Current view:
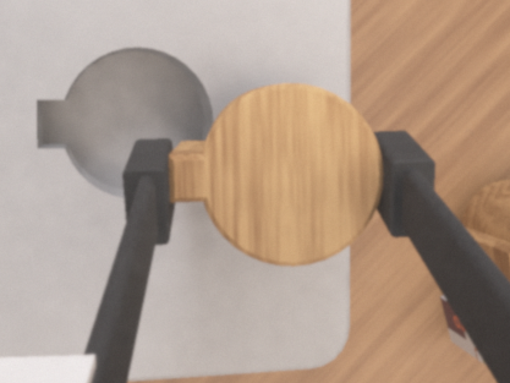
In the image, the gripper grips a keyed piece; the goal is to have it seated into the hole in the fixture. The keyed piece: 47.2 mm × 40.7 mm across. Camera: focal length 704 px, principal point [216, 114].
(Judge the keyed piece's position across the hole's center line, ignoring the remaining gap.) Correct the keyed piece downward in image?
No
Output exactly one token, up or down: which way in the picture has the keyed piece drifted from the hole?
down
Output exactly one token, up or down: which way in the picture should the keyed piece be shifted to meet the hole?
up
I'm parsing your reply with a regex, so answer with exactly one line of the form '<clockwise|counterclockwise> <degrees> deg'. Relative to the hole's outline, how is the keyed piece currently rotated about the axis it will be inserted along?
counterclockwise 2 deg
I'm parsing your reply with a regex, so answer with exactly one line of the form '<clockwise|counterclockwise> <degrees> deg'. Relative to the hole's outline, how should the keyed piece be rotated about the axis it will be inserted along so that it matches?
clockwise 2 deg
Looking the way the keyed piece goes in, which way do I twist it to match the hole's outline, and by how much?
Clockwise, 2°
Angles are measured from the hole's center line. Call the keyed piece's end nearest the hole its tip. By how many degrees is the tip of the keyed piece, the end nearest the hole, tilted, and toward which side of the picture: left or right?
10° to the right
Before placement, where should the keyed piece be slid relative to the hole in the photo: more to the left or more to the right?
It should be slid more to the left.
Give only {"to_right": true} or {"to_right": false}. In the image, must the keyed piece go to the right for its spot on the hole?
{"to_right": false}
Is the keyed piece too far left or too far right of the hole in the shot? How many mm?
Right, 38.9 mm
